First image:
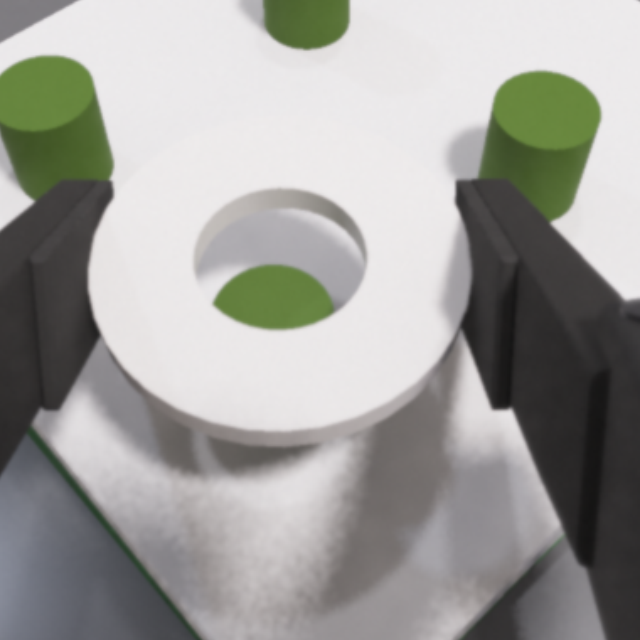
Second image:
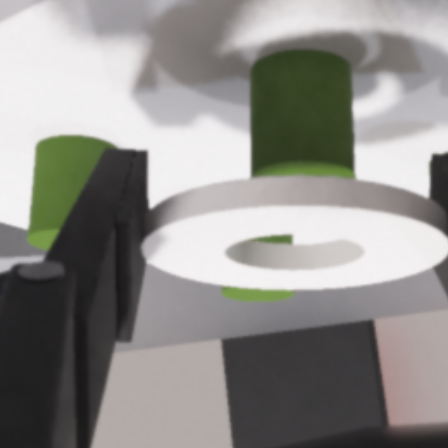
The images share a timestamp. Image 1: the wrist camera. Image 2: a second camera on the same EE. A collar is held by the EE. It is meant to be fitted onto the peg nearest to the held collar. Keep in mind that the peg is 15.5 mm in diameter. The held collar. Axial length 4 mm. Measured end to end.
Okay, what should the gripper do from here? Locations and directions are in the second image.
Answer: It's lined up and straight, so slide it straight on.
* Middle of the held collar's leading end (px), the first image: (281, 275)
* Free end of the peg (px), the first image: (271, 316)
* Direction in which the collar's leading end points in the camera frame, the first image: [0.01, 0.59, 0.81]
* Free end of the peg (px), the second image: (303, 179)
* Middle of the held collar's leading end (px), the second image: (293, 225)
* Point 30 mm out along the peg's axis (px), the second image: (307, 389)
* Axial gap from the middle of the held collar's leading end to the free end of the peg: 6.4 mm
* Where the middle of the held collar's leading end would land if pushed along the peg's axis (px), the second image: (293, 183)
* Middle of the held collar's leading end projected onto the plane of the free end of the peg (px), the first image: (283, 304)

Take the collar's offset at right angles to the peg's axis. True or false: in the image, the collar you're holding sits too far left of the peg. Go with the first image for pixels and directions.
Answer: False

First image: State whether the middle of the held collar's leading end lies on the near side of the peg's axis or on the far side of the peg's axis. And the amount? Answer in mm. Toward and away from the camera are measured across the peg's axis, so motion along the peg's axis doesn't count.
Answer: Far side, 1.5 mm

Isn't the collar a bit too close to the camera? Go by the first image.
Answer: No
